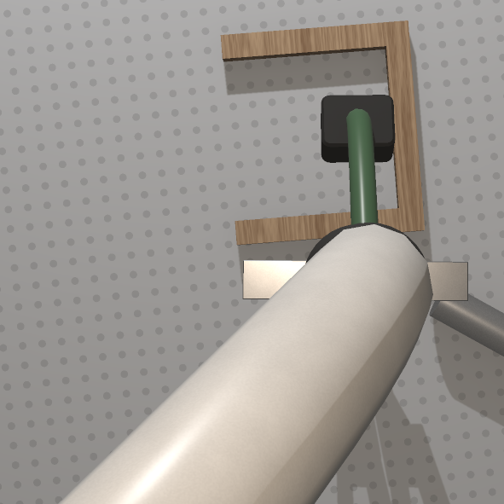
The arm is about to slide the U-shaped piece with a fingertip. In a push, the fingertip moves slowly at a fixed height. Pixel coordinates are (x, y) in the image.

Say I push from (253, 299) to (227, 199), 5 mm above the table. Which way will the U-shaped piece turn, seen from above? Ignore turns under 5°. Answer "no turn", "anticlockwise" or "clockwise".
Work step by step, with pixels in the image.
In the image, it goes mostly up.
The center of mass is at (347, 131).
The push's line passes left of the center of mass.
Pushing up, left of the center of mass, turns it clockwise.
Answer: clockwise
